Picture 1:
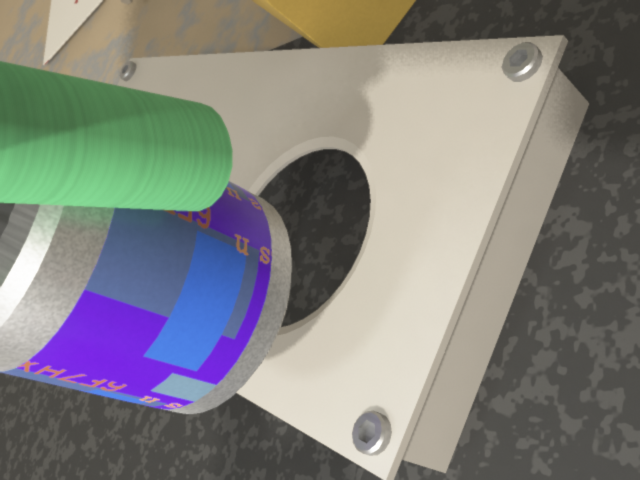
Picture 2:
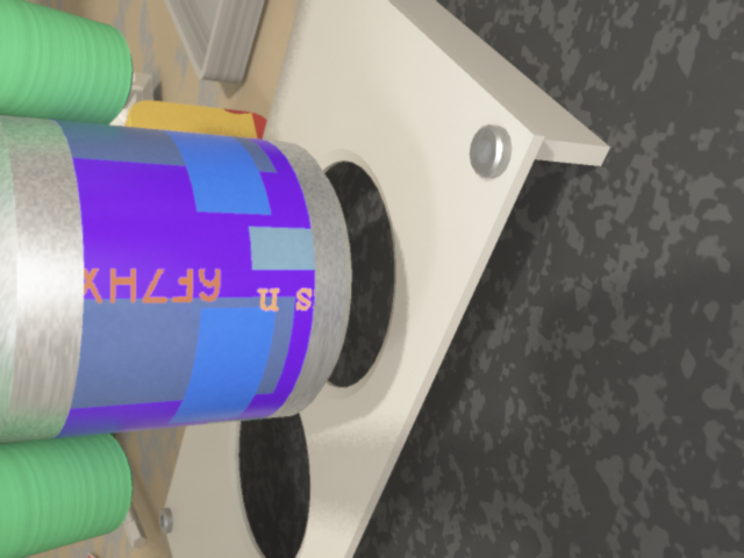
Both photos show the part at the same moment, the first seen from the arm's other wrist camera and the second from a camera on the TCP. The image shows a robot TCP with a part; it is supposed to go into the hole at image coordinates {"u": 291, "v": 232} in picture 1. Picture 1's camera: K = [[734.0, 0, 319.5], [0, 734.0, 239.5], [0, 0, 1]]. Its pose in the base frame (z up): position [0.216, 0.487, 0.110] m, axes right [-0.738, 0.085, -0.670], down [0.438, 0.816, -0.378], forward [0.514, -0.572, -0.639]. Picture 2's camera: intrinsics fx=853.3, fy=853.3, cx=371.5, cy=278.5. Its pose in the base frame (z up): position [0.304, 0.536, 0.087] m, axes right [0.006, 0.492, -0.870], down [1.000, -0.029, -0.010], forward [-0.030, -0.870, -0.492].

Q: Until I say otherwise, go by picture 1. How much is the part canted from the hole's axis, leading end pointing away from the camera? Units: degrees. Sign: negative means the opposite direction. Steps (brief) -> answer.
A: If it were straight, the part would be seen about 55° from end-on
It's seen about 54° from end-on
Its tail end leans 55 - 54 = 1° closer to the camera, so its leading end points farther from the camera
Answer: 1
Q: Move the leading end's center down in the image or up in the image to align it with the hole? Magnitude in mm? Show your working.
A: Leading end at (219, 302), hole at (291, 232)
Gap along the axis ≈ 18.6 mm
Pushed straight in, it lands at (292, 333)
Its miss has a component of 90.0 px down in the image
Scale that way ≈ 5.0 px/mm
Offset = 90.0 / 5.0 = 18.0 mm
Answer: 18.0 mm up
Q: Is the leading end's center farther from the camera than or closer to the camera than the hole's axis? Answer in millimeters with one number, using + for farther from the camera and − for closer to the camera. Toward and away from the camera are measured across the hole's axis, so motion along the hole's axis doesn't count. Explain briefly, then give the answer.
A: Picture 1: leading end at (219, 302), hole at (291, 232)
Picture 2: leading end at (289, 278), hole at (332, 274)
Let g be the gap along the axis, d the offset away from picture 1's camera, and s the offset downward in picture 1
s ≈ 18.0 mm
In picture 1 it looks 5.1 mm out along the axis: 0.79 g + 0.61 d - 0.05 s = 5.1
In picture 2 it looks 0.8 mm across the axis (down is positive): 0.76 d + 0.65 s = 0.8
Solving: g = 18.7 mm, d = -14.3 mm
Answer: -14.3
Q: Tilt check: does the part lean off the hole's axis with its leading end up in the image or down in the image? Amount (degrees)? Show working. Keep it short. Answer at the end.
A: Leading end at (219, 302)
30 mm back along its center line: (65, 245)
If it were straight, that would be at (67, 237)
The difference has a component of 7.9 px down in the image
At about 6.75 px/mm, that's 7.9 / 6.75 = 1.2 mm
Its tail end leans asin(1.2 / 30) = 2° that way, so its leading end points up in the image
Answer: 2 degrees up
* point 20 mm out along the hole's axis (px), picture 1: (218, 192)
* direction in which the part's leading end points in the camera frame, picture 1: [0.67, 0.34, 0.66]
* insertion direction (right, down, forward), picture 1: [0.67, 0.38, 0.64]
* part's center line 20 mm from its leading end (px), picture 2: (155, 278)
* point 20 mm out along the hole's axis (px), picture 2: (226, 272)
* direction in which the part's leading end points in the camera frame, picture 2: [0.85, 0.00, 0.53]
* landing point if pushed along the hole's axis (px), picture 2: (398, 280)
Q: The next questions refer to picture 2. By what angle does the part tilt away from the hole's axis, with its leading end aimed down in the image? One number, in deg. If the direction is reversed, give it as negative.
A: -1
